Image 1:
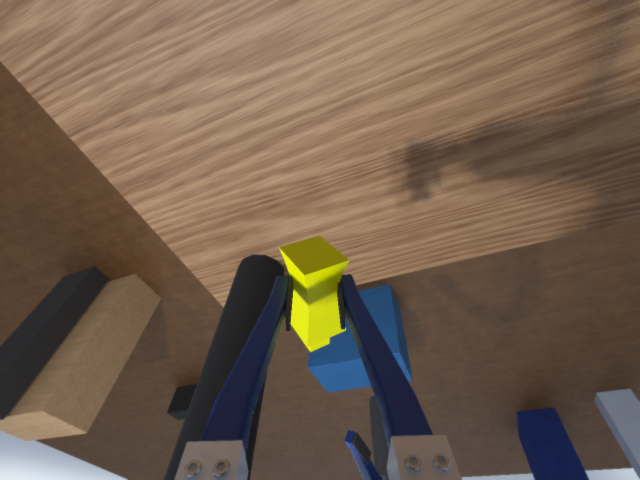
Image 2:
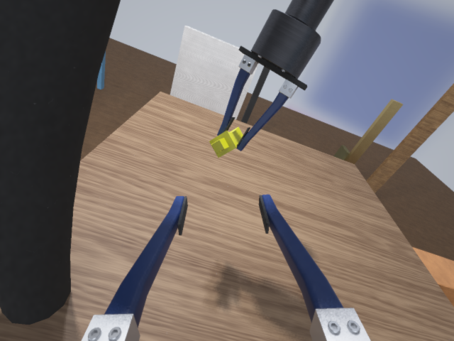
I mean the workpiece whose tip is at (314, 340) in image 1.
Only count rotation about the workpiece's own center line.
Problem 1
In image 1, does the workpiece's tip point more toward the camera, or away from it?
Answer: Away
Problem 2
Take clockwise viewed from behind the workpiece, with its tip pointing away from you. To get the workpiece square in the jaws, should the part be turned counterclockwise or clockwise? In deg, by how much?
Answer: Clockwise, 29°
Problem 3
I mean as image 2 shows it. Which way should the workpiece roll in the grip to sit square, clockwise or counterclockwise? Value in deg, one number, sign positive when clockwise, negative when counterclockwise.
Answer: -29
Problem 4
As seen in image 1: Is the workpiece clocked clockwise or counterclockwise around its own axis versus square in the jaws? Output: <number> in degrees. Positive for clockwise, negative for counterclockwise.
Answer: -29
